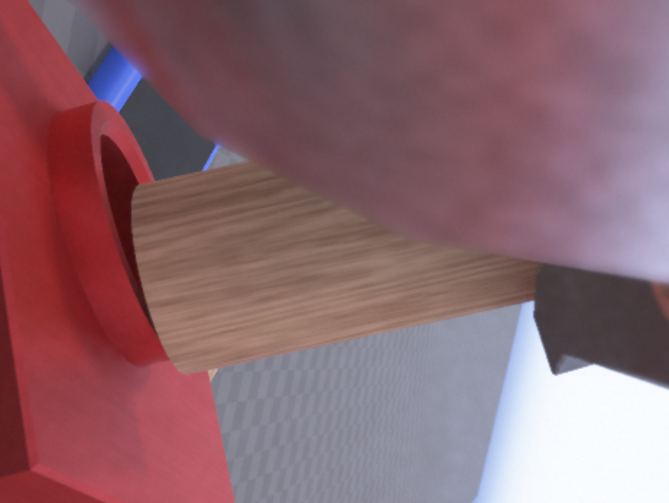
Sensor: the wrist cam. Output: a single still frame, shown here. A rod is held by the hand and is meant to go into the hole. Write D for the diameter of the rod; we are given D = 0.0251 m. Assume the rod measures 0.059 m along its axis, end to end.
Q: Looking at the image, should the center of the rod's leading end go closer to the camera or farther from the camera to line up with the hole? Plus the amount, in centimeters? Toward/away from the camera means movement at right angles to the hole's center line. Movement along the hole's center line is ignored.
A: farther, 0.30 cm
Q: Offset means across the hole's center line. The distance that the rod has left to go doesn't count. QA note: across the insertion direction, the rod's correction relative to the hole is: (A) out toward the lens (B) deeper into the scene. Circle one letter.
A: B
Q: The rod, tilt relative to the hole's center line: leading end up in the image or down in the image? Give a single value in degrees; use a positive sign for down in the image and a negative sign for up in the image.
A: -3
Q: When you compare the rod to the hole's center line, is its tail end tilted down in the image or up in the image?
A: down
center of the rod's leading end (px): (165,280)
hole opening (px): (145,231)
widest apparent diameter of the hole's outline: 205 px
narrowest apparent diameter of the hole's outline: 44 px
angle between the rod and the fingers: 91°
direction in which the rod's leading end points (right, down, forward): [-0.98, 0.21, 0.03]
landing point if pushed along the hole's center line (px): (156,283)
